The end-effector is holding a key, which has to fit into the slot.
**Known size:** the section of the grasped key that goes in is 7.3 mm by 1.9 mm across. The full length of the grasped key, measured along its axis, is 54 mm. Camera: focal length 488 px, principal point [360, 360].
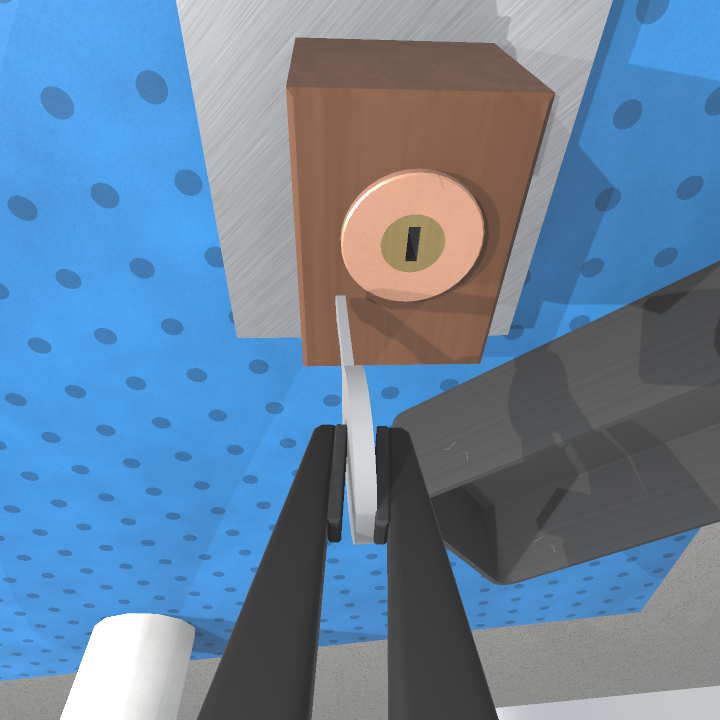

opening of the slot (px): [412, 244]
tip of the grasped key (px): [339, 300]
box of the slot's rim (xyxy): [405, 227, 421, 261]
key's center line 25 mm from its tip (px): [349, 383]
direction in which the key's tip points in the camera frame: [-0.10, -0.70, 0.71]
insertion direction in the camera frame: [-0.06, -0.68, 0.73]
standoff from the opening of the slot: 1.3 mm
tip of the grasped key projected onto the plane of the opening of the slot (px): [339, 297]
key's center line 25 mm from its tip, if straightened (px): [343, 382]

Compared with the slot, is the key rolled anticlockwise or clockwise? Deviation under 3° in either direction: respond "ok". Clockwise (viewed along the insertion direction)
ok

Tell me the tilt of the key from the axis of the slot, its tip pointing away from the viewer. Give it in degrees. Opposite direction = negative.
-1.6

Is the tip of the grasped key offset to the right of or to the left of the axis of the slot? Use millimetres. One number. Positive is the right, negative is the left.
-17.0

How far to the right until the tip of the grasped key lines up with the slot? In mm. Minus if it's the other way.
17.0

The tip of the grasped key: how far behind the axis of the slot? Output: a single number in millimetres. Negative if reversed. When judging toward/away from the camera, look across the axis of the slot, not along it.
10.2

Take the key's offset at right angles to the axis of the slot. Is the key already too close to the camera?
No

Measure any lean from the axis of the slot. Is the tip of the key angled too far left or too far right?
Too far left

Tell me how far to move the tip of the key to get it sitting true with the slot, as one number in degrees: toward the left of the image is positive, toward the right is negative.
-2.1°
